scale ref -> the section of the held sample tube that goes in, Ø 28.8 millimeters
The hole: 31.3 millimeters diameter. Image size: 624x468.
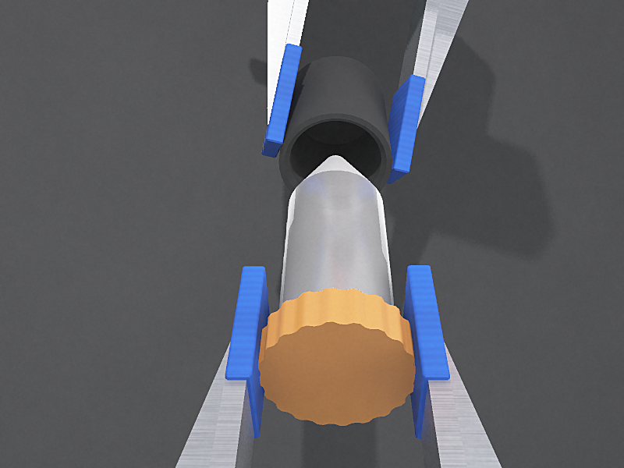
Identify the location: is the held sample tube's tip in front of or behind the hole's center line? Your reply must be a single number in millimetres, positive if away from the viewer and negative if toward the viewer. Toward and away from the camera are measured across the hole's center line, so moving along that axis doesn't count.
-1.4
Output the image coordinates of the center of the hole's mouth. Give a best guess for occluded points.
[335, 164]
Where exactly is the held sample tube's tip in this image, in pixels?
[335, 164]
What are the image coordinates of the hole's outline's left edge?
[289, 164]
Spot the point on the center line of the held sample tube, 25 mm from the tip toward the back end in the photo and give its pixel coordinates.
[335, 208]
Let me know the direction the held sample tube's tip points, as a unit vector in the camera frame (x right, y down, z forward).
[0.02, -0.62, 0.78]
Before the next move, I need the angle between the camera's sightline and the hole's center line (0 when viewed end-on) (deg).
32
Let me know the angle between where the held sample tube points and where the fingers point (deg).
0
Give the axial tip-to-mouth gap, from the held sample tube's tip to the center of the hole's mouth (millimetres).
2.5
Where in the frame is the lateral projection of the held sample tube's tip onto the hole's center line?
[335, 168]
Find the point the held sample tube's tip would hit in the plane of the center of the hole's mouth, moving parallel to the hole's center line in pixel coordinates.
[335, 160]
